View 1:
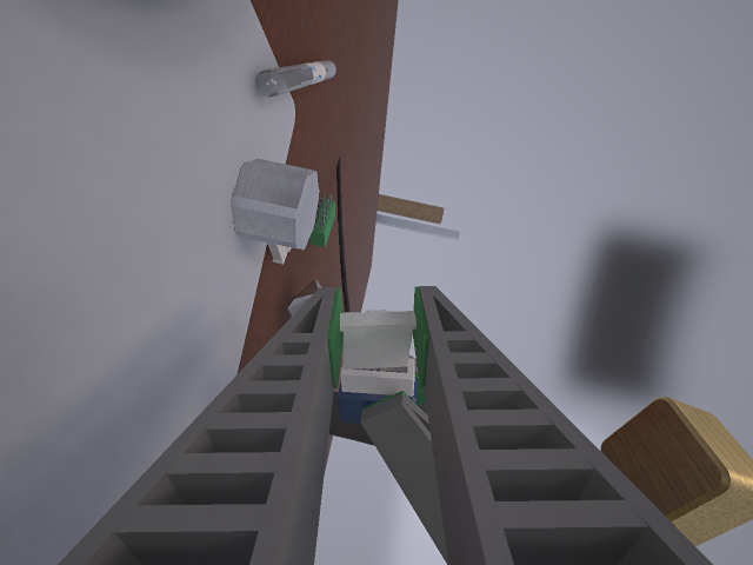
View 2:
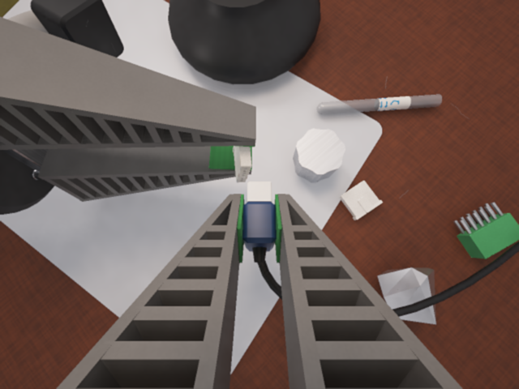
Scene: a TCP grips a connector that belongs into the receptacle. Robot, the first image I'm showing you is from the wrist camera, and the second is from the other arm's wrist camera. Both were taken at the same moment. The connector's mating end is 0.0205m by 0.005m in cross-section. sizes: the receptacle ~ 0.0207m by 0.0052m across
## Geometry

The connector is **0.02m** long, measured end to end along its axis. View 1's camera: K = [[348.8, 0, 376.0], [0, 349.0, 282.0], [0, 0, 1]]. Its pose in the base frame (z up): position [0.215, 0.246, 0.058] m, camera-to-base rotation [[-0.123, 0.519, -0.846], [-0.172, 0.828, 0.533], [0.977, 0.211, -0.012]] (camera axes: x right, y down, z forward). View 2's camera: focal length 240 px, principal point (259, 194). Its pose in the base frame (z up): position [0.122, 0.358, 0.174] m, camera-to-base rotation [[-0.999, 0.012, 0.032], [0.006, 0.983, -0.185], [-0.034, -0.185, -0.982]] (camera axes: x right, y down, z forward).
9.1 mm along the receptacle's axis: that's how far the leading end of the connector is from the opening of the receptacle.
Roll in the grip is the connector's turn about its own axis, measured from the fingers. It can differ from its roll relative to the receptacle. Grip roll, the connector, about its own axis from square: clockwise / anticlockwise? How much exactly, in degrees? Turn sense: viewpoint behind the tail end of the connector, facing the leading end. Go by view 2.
5° anticlockwise

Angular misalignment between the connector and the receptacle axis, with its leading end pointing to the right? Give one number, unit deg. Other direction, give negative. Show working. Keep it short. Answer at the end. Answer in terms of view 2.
Leading end at (243, 175)
10 mm back along its center line: (241, 156)
If it were straight, that would be at (243, 157)
The difference has a component of 2.1 px to the left
At about 2.01 px/mm, that's 2.1 / 2.01 = 1.0 mm
Its tail end leans asin(1.0 / 10) = 6° that way, so its leading end points to the right
Final answer: +6

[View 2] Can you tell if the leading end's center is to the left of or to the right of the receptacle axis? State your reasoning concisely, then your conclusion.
Leading end at (243, 175), receptacle at (259, 192)
Gap along the axis ≈ 9.1 mm
Pushed straight in, it lands at (243, 192)
Its miss has a component of 16.5 px to the left
Scale that way ≈ 2.13 px/mm
Offset = 16.5 / 2.13 = 7.7 mm
Final answer: left

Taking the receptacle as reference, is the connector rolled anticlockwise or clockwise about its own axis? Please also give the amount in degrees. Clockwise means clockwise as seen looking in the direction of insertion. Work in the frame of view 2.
11° anticlockwise

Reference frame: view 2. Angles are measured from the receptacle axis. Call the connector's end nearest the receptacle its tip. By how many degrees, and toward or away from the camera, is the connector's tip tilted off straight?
3 degrees, away from the camera.

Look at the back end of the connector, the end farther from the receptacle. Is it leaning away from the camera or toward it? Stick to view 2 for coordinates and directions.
Toward it

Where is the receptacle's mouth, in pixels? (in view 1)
(378, 365)

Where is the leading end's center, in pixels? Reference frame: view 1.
(374, 362)

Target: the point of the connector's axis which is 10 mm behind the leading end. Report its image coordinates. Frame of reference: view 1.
(376, 341)

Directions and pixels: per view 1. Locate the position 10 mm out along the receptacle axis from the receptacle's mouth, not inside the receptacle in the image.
(378, 344)

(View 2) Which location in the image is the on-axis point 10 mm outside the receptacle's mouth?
(259, 173)

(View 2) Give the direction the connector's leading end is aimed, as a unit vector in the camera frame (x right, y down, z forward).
[0.10, 0.95, -0.29]

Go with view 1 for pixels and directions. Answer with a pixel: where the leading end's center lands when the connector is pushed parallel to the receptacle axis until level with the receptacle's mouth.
(375, 382)

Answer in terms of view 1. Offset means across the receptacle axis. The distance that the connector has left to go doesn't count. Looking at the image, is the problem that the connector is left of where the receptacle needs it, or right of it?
It's left of it.
